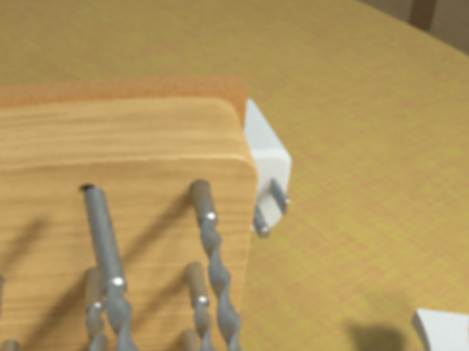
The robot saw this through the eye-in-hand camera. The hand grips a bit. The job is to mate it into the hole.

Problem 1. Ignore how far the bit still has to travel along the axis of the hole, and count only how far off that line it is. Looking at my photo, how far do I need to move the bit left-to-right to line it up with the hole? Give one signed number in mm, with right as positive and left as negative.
-1.3 mm
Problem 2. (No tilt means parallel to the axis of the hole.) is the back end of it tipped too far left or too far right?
right
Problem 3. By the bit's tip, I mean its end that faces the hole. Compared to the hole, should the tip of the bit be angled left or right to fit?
Right.
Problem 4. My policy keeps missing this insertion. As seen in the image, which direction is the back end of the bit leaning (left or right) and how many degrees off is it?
Right, 6.0 degrees
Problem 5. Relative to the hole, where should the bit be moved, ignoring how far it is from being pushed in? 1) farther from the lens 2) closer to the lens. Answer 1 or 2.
1
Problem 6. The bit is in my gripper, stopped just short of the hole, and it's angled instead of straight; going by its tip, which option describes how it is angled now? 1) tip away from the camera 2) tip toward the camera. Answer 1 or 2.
1
